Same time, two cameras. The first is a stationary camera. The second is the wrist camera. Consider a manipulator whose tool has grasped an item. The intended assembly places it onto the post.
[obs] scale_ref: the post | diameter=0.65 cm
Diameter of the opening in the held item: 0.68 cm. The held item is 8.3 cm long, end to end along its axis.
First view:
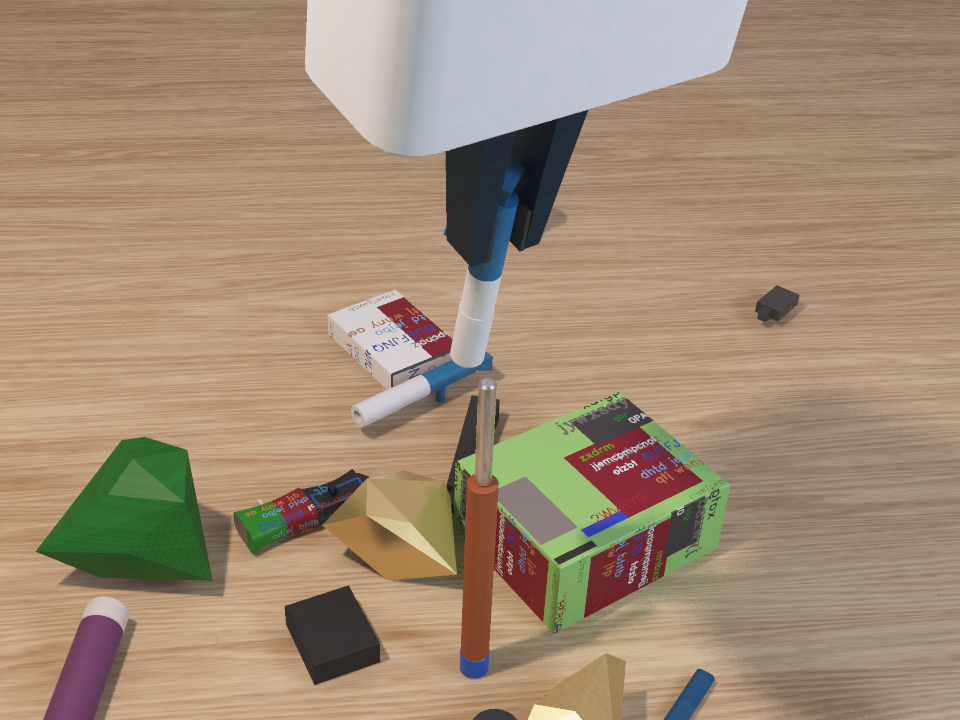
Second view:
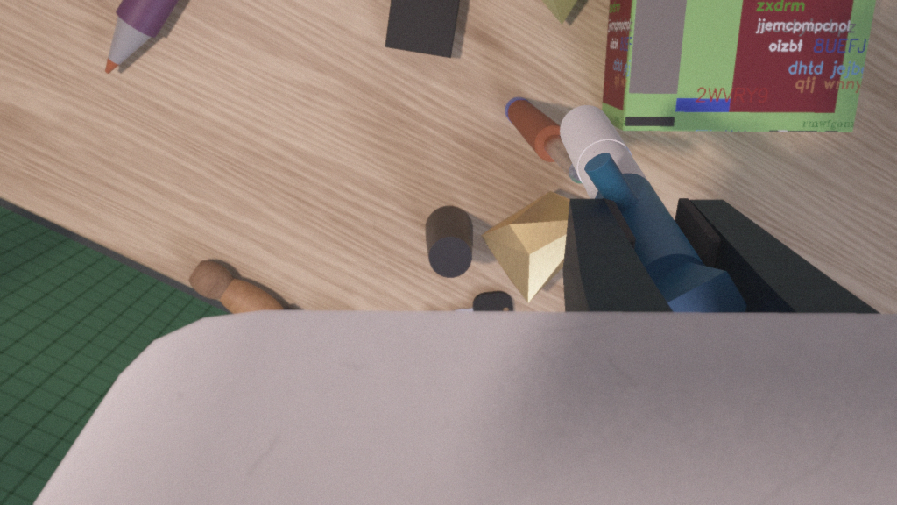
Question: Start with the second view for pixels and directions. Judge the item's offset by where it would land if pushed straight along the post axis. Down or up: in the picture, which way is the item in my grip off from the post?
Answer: up

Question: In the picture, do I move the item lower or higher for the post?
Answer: Move it lower in the picture.

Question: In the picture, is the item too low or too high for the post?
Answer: It's too high in the picture.

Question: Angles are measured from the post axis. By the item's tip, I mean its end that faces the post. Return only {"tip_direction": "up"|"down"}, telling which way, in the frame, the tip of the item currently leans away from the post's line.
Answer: {"tip_direction": "up"}

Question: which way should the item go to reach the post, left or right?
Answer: right
